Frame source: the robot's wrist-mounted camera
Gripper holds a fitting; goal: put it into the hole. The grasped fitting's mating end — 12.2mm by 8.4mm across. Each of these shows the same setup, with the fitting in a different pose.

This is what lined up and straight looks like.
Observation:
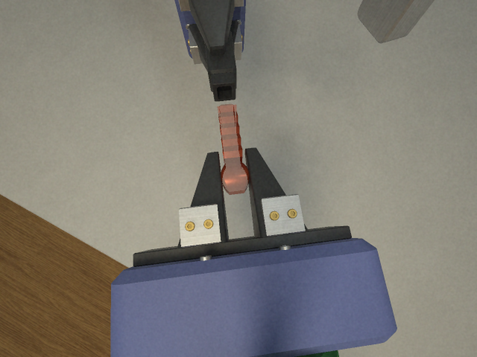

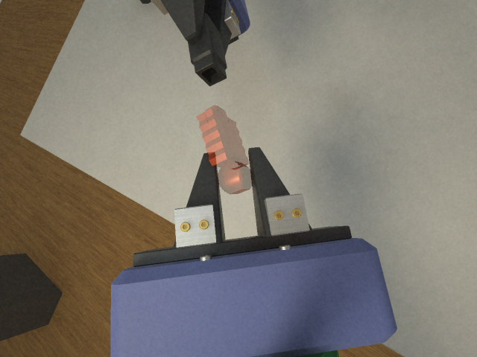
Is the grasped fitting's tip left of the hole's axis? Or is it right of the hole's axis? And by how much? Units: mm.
1.9 mm left
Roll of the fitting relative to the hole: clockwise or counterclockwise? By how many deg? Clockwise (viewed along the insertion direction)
4° counterclockwise
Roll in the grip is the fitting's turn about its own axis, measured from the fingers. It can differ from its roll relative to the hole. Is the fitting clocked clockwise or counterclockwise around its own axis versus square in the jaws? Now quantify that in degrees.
30° counterclockwise
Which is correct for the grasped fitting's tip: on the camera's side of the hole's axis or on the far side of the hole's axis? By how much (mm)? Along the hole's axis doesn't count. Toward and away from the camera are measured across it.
3.9 mm to the camera's side
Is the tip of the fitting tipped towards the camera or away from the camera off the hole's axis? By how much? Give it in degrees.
1° towards
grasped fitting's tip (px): (214, 111)
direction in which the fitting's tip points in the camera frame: [-0.29, -0.93, 0.20]

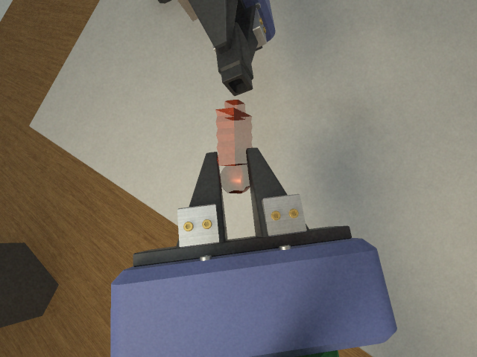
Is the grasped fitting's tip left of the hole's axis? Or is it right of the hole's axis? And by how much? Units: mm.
3.1 mm left
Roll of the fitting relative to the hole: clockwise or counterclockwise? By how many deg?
0°
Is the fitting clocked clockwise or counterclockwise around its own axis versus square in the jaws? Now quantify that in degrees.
26° counterclockwise
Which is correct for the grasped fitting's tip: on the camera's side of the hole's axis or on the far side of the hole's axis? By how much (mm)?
10.4 mm to the camera's side
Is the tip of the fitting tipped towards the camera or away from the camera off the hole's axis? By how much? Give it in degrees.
19° towards
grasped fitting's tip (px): (235, 102)
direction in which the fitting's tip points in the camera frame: [-0.02, -0.99, -0.10]

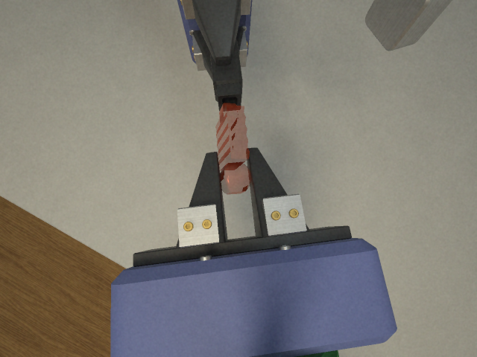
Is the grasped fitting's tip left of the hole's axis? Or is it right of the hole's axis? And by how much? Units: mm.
1.5 mm left
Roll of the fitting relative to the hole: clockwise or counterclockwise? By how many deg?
16° clockwise
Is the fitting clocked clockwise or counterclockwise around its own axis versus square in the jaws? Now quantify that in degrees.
16° clockwise
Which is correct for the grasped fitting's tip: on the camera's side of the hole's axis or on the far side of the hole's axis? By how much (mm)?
0.3 mm to the camera's side
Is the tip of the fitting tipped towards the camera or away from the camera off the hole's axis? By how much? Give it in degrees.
2° towards
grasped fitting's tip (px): (227, 108)
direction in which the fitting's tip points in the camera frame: [-0.10, -0.98, 0.18]

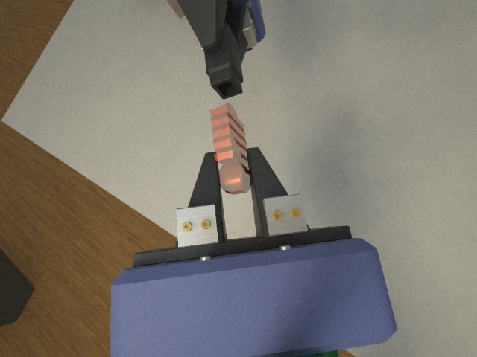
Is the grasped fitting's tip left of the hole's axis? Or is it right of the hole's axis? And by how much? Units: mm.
1.7 mm left
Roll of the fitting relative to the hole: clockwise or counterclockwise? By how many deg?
0°
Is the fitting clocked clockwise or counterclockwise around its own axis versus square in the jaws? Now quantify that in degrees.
22° counterclockwise
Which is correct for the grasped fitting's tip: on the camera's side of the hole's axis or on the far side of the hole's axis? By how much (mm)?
3.6 mm to the far side
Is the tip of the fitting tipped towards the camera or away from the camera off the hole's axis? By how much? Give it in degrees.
1° away
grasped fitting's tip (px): (227, 109)
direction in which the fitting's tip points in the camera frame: [-0.12, -0.97, 0.23]

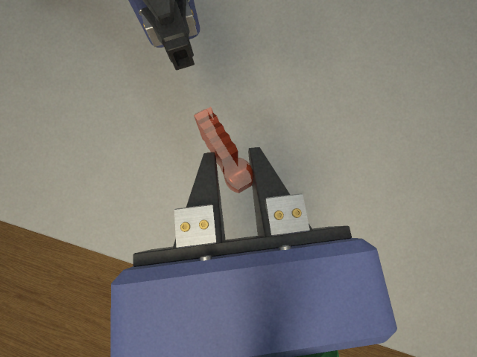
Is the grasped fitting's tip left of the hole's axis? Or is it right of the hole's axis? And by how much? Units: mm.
0.6 mm right
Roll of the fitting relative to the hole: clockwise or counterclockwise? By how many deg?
3° clockwise
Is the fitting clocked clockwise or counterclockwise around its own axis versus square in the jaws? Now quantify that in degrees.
1° counterclockwise
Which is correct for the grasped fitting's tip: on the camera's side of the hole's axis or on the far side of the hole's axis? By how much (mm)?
1.9 mm to the camera's side
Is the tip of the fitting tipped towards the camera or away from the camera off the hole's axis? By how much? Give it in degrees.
2° away
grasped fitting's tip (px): (201, 117)
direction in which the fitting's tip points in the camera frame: [-0.51, -0.82, 0.24]

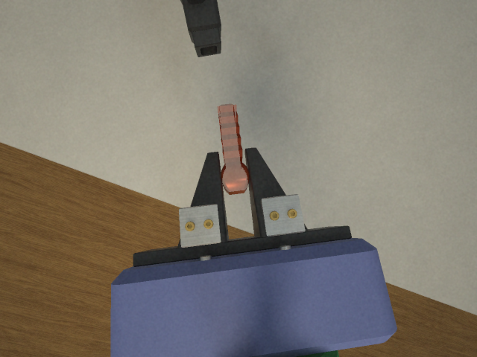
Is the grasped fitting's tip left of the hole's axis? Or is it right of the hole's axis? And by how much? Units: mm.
3.7 mm right
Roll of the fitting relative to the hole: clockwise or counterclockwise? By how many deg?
0°
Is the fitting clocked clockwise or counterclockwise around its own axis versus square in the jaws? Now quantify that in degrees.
0°
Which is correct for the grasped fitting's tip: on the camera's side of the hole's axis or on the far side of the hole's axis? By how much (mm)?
4.1 mm to the far side
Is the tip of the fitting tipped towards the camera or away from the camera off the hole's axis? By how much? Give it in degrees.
28° away
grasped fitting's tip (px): (226, 109)
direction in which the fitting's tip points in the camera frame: [-0.12, -0.97, 0.23]
